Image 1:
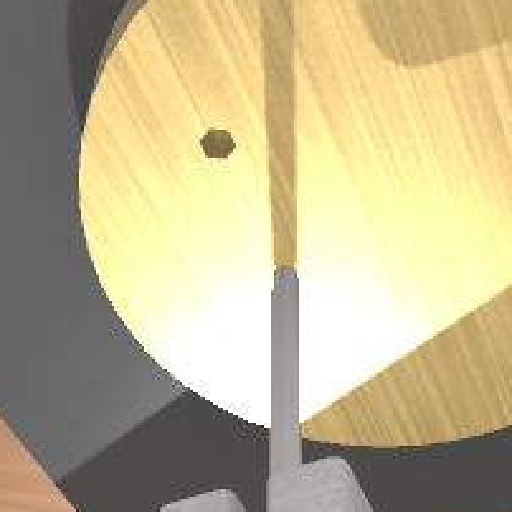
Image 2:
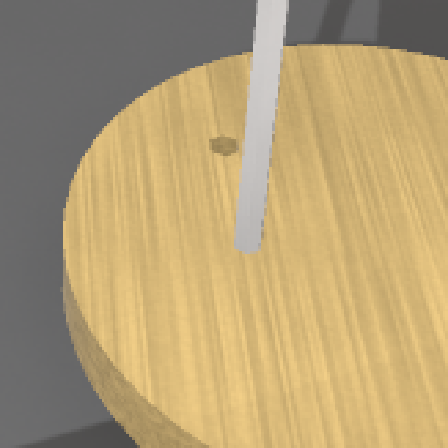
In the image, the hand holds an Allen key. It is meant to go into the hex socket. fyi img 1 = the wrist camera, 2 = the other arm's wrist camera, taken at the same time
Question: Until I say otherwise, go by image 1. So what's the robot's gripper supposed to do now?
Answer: Roll the Allen key 16° counterclockwise, as seen from its back end. Shift the Allen key 8.1 mm left and 16.6 mm to the near side. Then push it straight in.

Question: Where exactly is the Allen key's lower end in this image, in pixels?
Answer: (285, 274)

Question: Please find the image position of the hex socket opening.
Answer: (217, 144)

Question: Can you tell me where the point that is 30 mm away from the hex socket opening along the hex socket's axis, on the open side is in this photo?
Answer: (207, 317)

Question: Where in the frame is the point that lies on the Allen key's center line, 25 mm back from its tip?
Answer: (285, 420)

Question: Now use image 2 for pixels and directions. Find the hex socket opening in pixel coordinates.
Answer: (224, 145)

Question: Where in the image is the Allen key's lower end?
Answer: (247, 245)

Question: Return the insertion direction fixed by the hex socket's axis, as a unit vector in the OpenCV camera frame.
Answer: [0.03, 0.81, 0.59]

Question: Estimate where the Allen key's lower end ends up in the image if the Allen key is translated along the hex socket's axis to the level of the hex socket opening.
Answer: (246, 250)

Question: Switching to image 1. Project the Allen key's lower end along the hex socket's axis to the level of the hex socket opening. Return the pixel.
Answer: (285, 270)

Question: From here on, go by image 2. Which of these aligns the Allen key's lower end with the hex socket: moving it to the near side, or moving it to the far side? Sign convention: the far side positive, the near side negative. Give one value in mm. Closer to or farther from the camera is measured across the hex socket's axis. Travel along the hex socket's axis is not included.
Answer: +18.0

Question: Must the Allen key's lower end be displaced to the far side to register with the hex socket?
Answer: yes
